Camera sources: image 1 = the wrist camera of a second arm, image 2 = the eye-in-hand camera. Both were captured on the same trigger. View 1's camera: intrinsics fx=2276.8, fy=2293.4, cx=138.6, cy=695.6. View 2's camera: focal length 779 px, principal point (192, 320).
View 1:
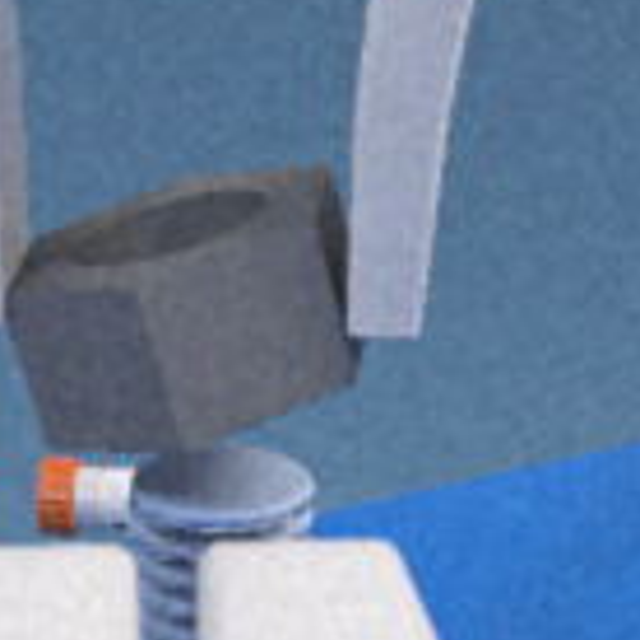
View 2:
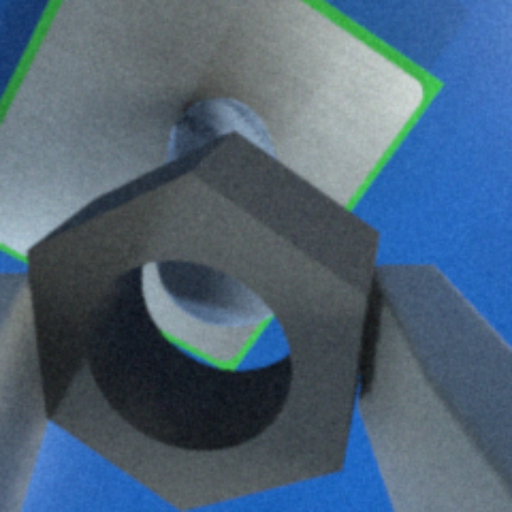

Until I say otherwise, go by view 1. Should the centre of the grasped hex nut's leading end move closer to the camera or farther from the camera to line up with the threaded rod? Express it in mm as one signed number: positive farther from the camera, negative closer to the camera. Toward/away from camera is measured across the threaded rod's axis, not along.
-0.5
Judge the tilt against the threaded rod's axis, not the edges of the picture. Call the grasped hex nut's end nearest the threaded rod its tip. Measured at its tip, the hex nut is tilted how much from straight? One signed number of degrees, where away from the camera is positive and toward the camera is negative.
-1.7°
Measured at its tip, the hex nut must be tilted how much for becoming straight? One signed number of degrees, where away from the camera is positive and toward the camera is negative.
+1.7°
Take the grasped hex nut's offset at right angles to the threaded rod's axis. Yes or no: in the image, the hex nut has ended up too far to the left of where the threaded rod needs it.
Yes
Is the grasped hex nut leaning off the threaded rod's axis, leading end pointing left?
No
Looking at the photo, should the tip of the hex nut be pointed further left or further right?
It should be pointed further left.
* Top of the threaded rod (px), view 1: (220, 477)
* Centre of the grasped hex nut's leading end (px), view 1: (212, 385)
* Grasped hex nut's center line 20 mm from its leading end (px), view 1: (167, 230)
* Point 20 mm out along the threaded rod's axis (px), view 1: (221, 324)
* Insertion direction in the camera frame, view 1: [0.01, 0.88, 0.47]
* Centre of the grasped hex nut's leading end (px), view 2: (227, 291)
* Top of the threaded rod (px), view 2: (231, 261)
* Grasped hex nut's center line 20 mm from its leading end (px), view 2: (186, 359)
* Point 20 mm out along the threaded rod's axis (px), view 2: (238, 319)
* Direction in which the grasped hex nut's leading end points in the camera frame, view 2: [0.28, -0.43, 0.86]
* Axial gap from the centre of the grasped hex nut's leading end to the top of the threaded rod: 12.0 mm
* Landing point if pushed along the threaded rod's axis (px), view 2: (224, 258)
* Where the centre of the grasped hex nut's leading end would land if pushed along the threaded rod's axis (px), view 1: (211, 475)
